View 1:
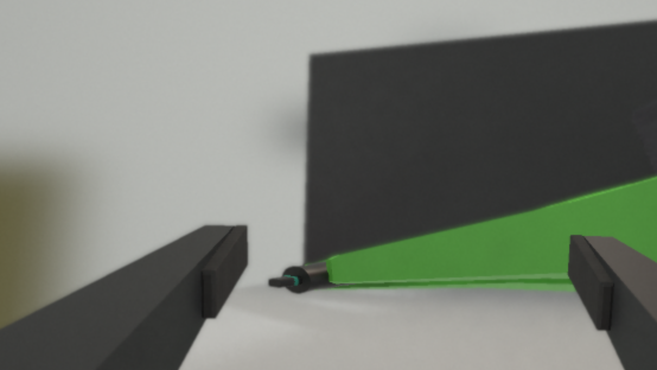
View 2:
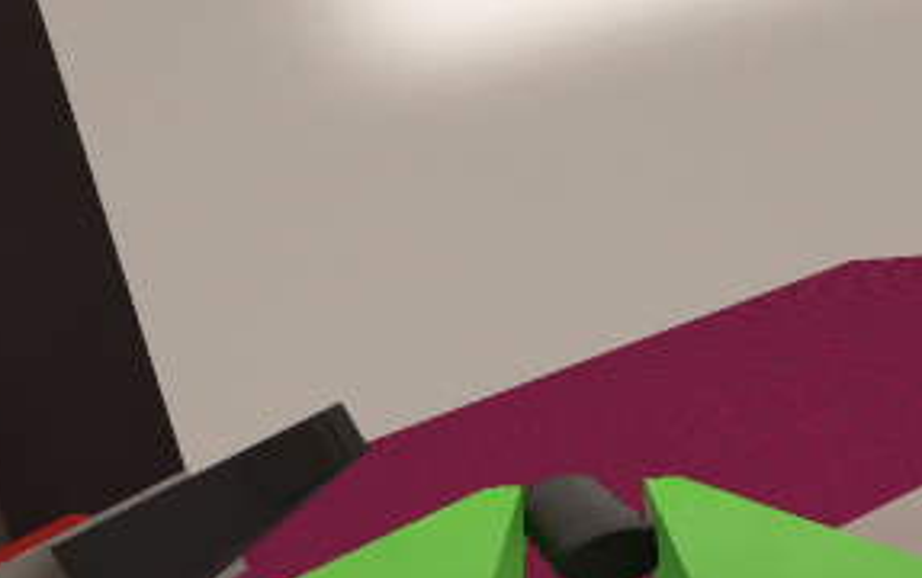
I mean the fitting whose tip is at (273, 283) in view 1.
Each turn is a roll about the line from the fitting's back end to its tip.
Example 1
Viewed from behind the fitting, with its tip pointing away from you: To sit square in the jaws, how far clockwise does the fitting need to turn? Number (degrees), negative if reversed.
11
